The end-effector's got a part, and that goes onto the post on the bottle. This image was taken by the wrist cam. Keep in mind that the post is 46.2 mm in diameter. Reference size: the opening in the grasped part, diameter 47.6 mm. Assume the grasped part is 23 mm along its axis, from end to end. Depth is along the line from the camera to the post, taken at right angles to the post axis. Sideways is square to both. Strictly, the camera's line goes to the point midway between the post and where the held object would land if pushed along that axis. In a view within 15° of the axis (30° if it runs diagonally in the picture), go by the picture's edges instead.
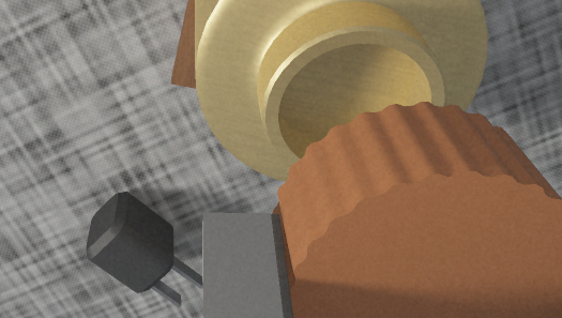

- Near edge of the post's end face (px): [325, 39]
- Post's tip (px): [354, 112]
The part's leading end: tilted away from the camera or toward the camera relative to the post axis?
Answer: Away
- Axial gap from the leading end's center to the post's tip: 36.6 mm
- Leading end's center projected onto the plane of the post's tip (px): [361, 117]
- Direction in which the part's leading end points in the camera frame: [-0.02, -0.51, 0.86]
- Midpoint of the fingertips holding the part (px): [410, 234]
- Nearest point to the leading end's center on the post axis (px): [391, 208]
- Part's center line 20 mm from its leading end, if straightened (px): [428, 287]
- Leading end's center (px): [399, 213]
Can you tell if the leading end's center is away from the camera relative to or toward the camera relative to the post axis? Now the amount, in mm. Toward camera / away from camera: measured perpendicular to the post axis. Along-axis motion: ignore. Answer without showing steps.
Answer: Away, 2.2 mm
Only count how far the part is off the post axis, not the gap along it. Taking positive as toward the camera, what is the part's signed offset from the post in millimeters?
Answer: -2.2 mm
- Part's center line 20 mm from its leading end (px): [430, 283]
